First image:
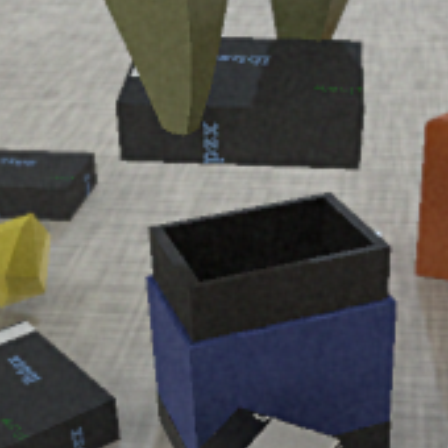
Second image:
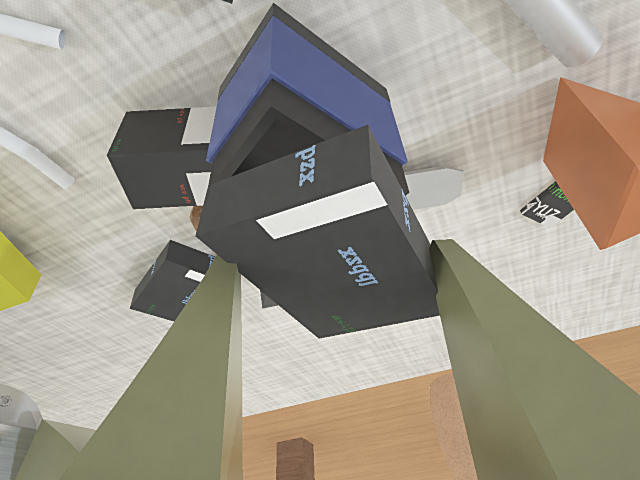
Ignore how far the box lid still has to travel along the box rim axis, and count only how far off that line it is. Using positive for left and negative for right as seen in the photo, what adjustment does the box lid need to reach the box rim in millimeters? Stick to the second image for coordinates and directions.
+6.8 mm
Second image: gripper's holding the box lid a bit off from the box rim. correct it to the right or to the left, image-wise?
to the left
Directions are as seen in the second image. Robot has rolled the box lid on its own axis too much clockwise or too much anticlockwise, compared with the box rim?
clockwise
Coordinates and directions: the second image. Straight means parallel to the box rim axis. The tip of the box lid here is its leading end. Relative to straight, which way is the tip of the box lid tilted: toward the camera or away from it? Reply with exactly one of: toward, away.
toward
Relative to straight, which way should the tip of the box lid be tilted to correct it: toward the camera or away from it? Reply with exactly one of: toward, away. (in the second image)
away
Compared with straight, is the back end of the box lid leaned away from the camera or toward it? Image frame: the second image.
Away from the camera
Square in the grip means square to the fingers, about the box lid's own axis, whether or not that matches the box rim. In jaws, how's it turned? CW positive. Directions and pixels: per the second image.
-29°
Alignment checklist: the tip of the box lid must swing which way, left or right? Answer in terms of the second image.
left
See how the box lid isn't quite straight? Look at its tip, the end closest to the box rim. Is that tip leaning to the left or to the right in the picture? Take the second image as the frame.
Right
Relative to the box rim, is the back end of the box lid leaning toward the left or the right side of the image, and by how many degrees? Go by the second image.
Toward the left side, 5 degrees
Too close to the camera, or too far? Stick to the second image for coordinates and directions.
Too close.
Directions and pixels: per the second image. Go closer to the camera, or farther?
Farther.
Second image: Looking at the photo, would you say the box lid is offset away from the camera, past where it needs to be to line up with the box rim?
No
